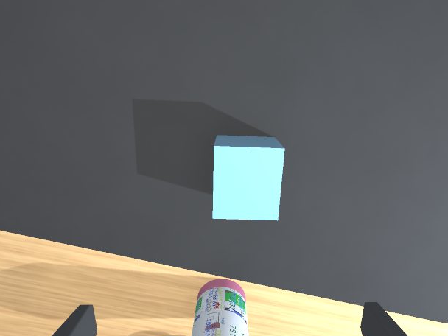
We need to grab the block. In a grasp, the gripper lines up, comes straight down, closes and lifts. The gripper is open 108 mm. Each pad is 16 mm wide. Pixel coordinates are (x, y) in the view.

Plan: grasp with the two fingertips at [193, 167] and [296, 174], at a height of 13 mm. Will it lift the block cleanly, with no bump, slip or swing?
Yes
